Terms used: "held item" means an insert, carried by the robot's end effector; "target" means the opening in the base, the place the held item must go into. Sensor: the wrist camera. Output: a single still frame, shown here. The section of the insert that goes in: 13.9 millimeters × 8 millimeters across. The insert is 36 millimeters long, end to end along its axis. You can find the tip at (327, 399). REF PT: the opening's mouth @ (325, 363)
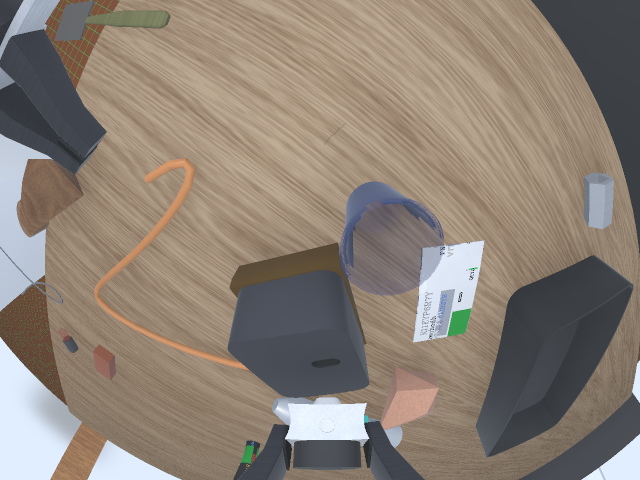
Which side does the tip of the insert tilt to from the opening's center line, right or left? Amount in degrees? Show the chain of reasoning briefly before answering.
Tip at (327, 399)
30 mm back along its center line: (327, 457)
If it were straight, that would be at (330, 457)
The difference has a component of 3.4 px left
At about 2.28 px/mm, that's 3.4 / 2.28 = 1.5 mm
Its back end leans asin(1.5 / 30) = 3° that way, so its tip points right
Answer: 3° right
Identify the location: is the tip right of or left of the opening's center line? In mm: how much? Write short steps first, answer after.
Tip at (327, 399), opening at (325, 363)
Gap along the axis ≈ 19.7 mm
Pushed straight in, it lands at (325, 364)
Its miss has a component of 0.5 px left
Scale that way ≈ 1.93 px/mm
Offset = 0.5 / 1.93 = 0.3 mm
Answer: 0.3 mm left
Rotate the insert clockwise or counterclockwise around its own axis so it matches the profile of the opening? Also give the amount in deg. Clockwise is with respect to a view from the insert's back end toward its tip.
15° counterclockwise
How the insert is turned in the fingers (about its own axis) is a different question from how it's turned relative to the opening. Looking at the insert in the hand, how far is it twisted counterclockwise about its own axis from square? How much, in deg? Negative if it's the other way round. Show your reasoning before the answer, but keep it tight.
Across its tip, its midline runs from (316, 399) to (338, 399)
Square in the fingers, that would run from (316, 399) to (338, 399)
So it's rolled about 0°
Answer: 0
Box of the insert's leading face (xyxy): [316, 397, 338, 401]
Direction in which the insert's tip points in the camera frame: [0.01, -0.59, 0.81]
